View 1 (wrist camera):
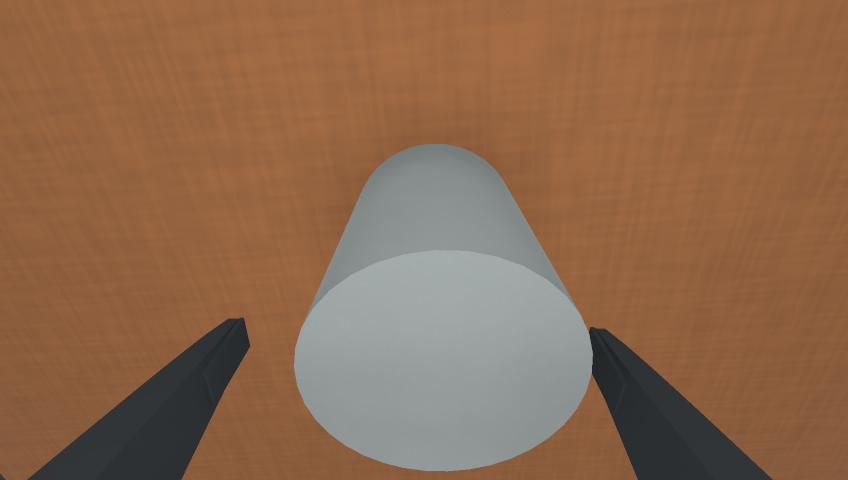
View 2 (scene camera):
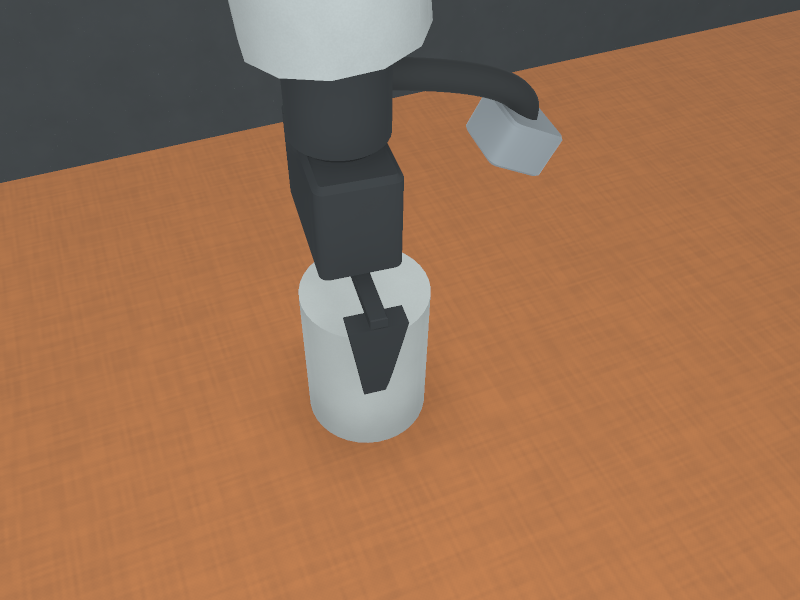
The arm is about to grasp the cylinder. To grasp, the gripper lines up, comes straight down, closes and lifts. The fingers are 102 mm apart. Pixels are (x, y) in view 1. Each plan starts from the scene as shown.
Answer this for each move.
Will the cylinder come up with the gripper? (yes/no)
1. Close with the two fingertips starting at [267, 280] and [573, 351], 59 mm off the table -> yes
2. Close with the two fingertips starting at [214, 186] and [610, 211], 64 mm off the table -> no
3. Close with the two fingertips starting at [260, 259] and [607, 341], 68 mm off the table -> yes
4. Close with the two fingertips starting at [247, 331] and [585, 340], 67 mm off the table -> yes
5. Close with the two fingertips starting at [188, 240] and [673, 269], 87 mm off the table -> no
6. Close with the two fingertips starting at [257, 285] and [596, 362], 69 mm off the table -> yes
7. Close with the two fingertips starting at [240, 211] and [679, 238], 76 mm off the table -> no
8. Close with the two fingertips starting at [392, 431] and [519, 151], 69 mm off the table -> yes
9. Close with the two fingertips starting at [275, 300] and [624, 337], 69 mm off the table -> yes
